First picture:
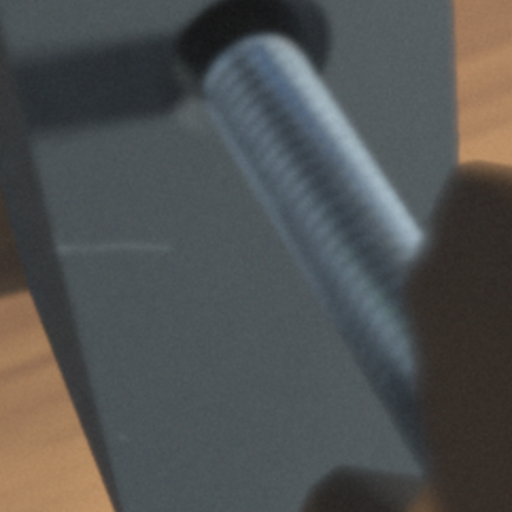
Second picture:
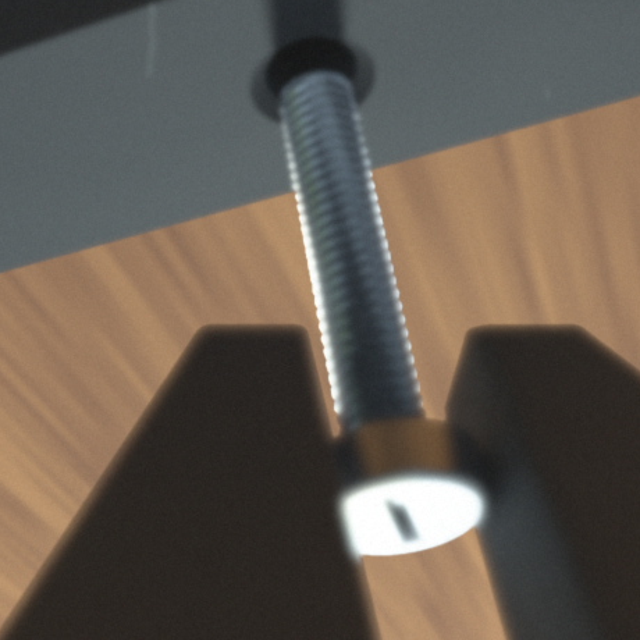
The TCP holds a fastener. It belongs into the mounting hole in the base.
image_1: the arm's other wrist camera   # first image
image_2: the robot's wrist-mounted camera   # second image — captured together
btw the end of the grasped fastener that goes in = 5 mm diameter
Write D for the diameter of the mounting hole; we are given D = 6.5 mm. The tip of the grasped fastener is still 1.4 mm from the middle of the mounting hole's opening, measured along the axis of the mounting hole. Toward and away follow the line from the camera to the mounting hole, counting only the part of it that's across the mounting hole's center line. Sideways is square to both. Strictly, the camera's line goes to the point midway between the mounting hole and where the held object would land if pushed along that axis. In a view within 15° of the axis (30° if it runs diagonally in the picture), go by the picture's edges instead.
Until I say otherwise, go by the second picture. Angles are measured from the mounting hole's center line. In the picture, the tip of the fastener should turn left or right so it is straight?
right
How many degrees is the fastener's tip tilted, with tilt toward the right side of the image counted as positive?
-2°
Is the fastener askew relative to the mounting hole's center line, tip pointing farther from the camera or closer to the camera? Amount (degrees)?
1 deg closer
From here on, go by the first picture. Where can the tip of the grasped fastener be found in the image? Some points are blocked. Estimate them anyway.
(251, 78)
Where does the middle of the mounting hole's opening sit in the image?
(245, 61)
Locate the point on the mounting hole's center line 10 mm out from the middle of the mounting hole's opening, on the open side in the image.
(319, 191)
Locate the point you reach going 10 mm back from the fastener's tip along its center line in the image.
(330, 203)
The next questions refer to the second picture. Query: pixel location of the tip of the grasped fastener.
(315, 95)
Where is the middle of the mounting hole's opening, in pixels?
(312, 82)
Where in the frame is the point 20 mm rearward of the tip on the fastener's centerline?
(363, 331)
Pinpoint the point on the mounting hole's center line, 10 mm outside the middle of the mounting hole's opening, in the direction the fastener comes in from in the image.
(328, 191)
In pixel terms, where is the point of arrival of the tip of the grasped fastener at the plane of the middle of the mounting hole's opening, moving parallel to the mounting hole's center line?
(312, 81)
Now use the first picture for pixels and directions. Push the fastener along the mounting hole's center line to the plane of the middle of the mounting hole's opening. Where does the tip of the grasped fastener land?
(241, 61)
